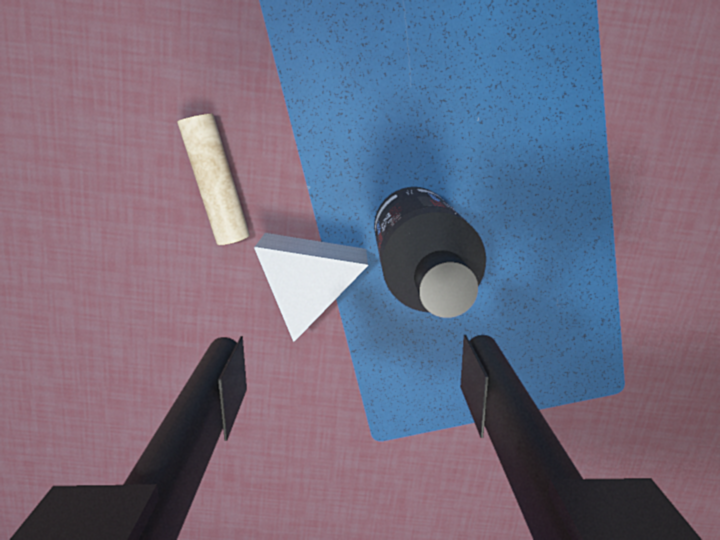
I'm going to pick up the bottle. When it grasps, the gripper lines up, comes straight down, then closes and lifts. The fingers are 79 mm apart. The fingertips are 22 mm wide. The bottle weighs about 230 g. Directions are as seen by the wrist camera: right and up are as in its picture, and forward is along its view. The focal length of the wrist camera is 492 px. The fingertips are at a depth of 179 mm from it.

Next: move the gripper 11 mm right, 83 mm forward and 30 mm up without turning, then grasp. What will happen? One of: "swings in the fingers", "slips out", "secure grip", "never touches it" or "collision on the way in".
collision on the way in
